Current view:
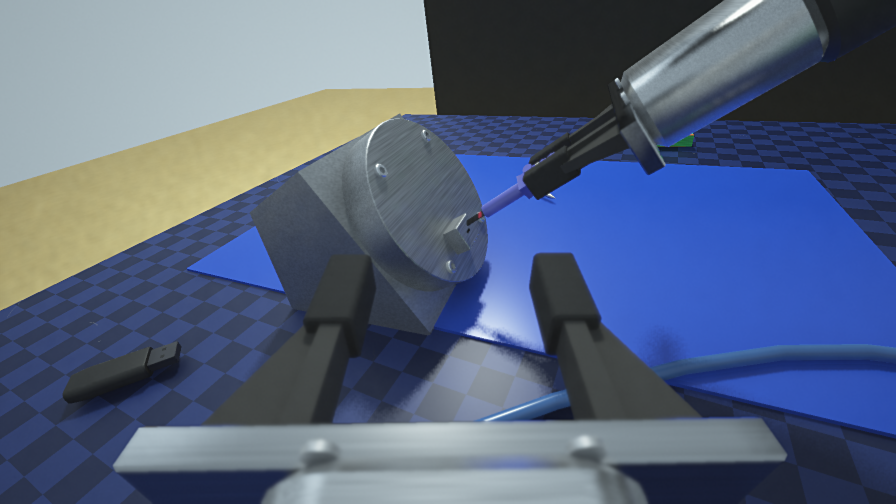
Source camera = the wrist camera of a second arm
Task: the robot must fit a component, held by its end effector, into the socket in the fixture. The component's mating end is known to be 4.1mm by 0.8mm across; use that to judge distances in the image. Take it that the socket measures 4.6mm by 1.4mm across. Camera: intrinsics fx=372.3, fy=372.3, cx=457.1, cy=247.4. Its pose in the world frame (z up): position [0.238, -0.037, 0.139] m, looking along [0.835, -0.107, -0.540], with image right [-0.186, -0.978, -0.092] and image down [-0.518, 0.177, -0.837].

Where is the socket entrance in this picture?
(468, 230)

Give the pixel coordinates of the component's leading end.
(467, 223)

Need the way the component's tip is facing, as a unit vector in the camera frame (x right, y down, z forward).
[-0.73, 0.44, 0.53]

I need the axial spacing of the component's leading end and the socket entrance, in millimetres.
2 mm

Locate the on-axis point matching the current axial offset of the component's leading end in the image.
(471, 229)

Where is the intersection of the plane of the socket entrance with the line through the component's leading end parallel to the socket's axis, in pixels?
(464, 224)

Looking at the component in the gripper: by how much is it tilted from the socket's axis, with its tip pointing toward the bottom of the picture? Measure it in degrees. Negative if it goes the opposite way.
6

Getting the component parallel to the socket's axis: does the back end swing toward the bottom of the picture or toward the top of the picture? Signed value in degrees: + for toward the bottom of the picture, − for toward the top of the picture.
6

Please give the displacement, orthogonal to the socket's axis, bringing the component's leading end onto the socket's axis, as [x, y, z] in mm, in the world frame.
[-0.9, -1.9, -3.6]

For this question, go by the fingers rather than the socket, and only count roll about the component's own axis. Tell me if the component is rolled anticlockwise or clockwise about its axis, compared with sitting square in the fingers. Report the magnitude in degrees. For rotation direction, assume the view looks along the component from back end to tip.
Hard to tell from this view: somewhere between 13° clockwise and 48° anticlockwise. I'd look again from closer, or from another side.

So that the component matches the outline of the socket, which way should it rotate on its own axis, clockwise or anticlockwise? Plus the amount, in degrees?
Unclear from this view: somewhere between 43° clockwise and 18° anticlockwise. A closer look or another angle would help.

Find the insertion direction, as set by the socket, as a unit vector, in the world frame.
[0.43, 0.75, -0.51]

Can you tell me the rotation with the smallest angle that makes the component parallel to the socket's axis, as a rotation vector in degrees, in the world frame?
[4, -4, -3]

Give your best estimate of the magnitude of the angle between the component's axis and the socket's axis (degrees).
6°
